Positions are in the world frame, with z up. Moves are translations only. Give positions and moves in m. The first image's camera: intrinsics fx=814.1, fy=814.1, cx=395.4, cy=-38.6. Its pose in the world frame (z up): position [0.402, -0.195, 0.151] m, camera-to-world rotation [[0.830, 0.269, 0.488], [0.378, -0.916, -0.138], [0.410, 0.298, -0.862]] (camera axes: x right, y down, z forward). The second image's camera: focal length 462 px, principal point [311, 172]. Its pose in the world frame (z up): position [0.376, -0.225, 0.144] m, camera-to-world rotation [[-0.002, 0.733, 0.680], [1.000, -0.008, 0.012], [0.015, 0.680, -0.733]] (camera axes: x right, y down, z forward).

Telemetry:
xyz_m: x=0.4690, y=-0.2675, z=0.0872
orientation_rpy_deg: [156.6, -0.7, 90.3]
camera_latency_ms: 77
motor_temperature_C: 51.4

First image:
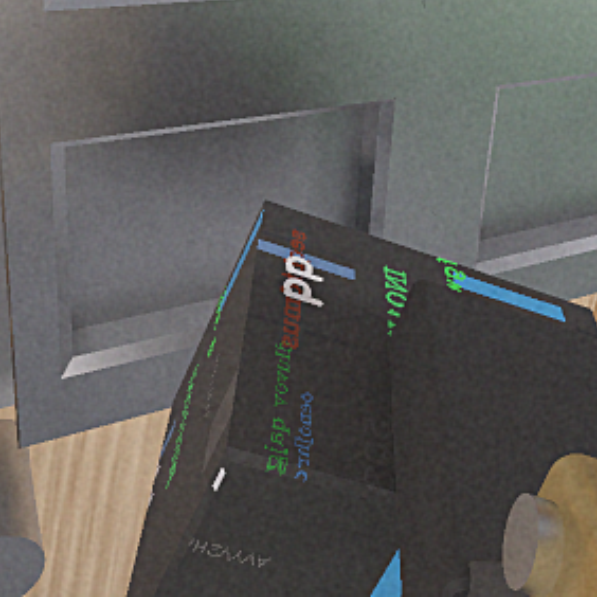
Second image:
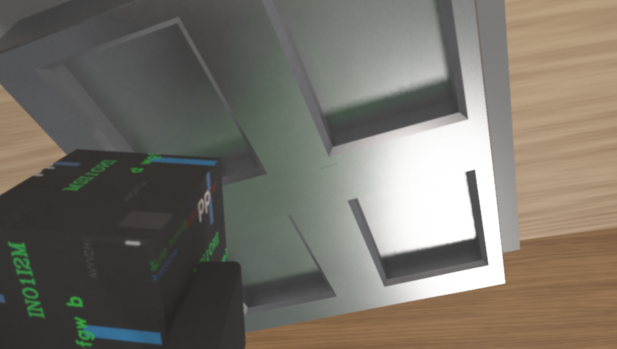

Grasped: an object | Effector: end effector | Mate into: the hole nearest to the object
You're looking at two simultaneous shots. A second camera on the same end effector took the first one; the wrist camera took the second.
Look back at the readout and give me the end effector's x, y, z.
x=0.4690, y=-0.2675, z=0.0872

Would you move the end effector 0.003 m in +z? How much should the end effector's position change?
x=0.0000, y=0.0000, z=0.0030

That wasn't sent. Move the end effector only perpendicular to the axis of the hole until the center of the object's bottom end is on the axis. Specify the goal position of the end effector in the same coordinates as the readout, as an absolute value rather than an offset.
x=0.4557, y=-0.2711, z=0.0872
